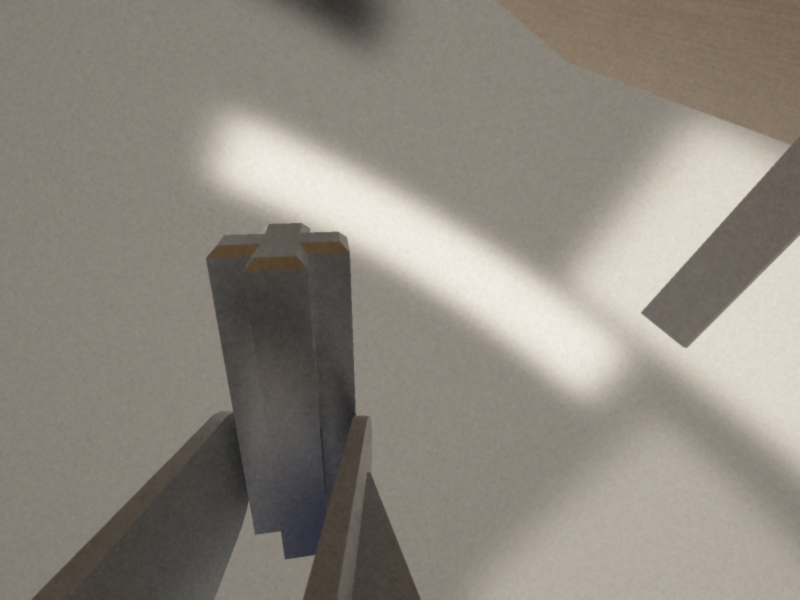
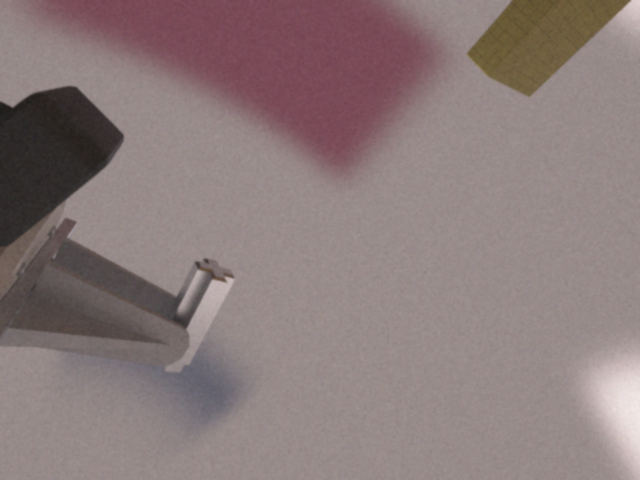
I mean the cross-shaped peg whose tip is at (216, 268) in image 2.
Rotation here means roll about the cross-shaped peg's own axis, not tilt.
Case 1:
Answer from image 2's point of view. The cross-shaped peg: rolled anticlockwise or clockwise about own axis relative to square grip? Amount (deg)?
11° anticlockwise
